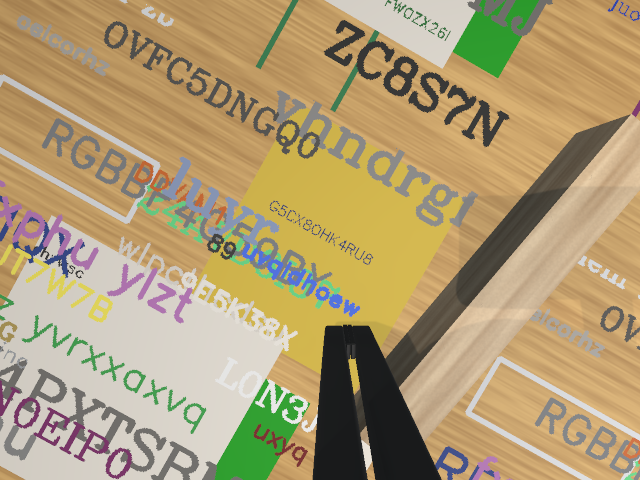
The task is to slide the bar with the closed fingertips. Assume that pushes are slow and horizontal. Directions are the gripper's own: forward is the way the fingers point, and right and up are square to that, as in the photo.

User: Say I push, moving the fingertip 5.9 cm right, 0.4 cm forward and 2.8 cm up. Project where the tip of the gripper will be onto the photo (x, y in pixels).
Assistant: [507, 253]

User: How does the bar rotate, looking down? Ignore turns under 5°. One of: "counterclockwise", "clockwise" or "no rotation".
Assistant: no rotation

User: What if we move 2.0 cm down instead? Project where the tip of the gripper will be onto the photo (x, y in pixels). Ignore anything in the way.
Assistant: [346, 382]

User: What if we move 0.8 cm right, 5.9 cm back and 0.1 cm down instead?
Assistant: [400, 436]
